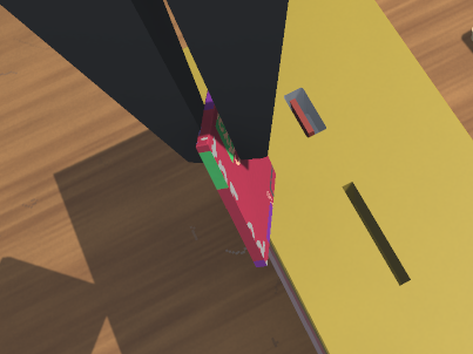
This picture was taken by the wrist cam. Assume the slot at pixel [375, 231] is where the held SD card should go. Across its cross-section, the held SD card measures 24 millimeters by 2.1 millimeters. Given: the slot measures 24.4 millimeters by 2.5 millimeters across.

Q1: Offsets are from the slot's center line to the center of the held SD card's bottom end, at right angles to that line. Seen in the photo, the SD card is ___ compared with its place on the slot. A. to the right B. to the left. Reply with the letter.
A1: B

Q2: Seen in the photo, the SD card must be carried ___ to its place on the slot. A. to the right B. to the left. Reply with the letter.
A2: A

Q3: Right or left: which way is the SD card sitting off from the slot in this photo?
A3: left

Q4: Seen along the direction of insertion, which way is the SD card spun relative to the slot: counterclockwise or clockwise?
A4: It's spun clockwise.

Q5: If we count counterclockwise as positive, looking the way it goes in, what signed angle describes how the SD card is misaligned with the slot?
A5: -25°

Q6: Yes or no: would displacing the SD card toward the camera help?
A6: Yes

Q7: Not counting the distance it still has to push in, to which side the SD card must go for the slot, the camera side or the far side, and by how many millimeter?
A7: To the camera side, 6 mm.

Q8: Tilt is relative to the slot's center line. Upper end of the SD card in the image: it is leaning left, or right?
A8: left

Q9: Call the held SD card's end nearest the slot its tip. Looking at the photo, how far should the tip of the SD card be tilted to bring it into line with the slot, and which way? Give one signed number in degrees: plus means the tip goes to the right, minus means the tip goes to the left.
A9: -5°

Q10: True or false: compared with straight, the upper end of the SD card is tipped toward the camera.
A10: False

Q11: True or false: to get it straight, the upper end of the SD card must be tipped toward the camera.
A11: True

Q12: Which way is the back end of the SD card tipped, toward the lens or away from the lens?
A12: Away from the lens
